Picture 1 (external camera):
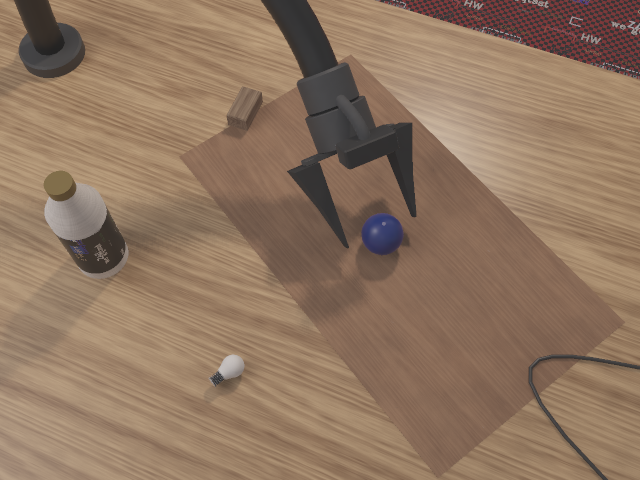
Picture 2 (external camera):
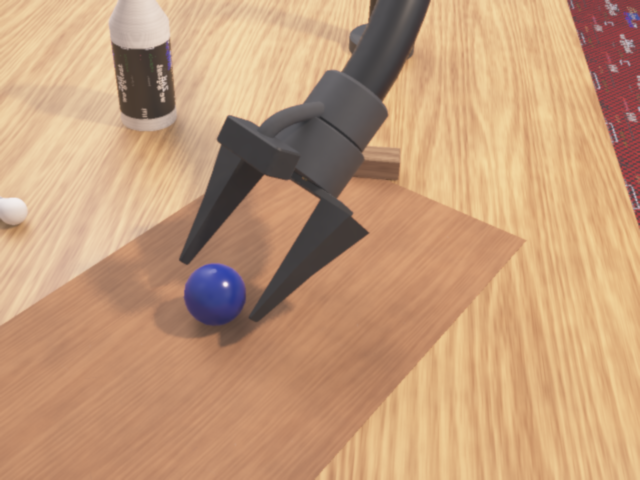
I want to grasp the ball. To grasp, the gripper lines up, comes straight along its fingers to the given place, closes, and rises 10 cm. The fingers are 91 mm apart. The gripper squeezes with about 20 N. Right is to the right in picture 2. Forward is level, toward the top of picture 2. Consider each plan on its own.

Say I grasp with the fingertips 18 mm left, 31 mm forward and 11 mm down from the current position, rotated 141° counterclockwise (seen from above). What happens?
A finger hits the ball on the way in.

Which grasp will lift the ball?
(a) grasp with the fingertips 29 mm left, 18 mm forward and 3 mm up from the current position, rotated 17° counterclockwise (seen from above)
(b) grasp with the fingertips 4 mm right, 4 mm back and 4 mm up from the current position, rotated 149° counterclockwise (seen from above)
(b)

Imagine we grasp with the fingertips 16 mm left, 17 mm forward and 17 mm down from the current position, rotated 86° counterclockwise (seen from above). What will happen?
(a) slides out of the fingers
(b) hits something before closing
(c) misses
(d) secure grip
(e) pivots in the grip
a
